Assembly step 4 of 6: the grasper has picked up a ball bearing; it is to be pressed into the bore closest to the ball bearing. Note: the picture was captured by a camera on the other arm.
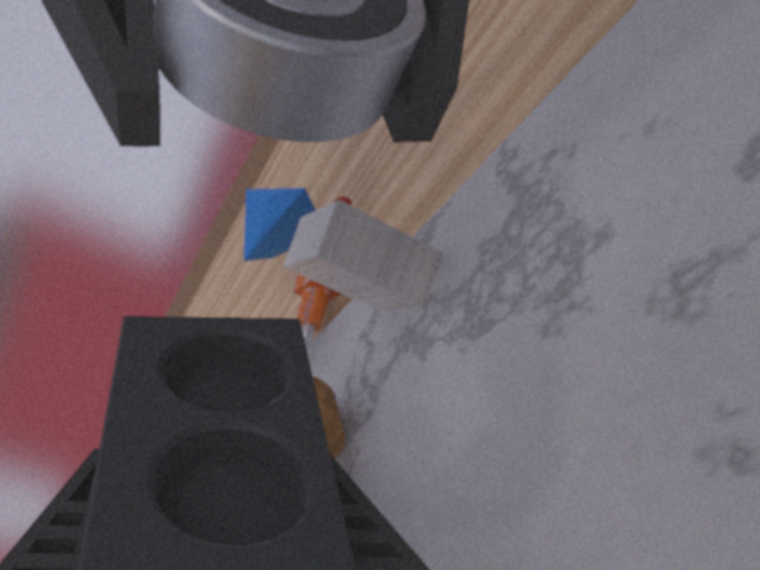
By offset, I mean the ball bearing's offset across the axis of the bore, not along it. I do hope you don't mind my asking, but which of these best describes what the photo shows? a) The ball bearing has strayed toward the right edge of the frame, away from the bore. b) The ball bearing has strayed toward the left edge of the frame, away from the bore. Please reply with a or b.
a
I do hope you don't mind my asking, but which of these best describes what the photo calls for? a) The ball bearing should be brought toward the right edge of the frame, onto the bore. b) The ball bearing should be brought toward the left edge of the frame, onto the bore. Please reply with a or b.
b
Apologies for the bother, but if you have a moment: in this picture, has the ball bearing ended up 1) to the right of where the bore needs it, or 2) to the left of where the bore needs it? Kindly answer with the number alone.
1
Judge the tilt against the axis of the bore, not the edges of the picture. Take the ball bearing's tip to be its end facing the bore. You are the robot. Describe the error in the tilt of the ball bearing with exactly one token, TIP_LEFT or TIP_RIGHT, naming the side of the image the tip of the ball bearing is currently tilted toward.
TIP_LEFT
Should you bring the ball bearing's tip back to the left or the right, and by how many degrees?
The right, 11°
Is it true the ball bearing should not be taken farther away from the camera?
Yes
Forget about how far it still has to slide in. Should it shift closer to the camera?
Yes
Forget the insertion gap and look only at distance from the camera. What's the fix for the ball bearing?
Move it toward the camera.
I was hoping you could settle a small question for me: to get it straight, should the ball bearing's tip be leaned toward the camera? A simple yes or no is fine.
Yes
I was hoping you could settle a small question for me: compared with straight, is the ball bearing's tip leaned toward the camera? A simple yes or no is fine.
No
